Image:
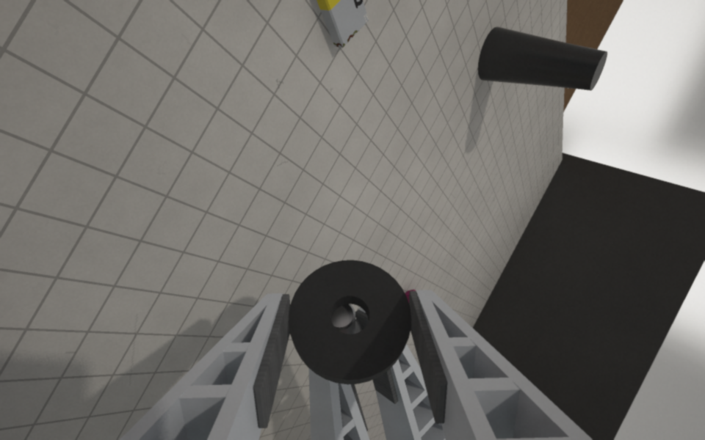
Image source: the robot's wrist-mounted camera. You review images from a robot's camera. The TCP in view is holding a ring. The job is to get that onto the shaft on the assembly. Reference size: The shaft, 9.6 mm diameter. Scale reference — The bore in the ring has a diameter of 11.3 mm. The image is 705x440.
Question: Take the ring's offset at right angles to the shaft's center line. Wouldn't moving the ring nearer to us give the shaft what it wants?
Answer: No
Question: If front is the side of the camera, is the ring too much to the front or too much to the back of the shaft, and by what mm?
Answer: Too much to the front, 3.1 mm.
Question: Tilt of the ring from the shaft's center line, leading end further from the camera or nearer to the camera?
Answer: Further
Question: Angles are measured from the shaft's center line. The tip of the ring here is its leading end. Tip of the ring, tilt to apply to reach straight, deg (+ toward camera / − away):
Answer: 2°
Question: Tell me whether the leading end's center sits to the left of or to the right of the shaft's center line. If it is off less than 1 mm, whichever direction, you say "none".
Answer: Right
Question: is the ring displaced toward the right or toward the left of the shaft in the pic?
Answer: toward the right
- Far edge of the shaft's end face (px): (339, 301)
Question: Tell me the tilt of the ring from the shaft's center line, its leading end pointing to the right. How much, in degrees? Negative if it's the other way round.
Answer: -1
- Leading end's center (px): (349, 321)
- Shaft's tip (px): (339, 314)
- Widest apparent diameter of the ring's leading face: 117 px
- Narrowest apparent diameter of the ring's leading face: 114 px
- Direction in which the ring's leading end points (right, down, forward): [-0.02, 0.56, 0.83]
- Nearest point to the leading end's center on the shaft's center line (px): (339, 312)
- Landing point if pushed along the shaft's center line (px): (349, 323)
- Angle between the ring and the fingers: 52°
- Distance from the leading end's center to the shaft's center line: 4.2 mm
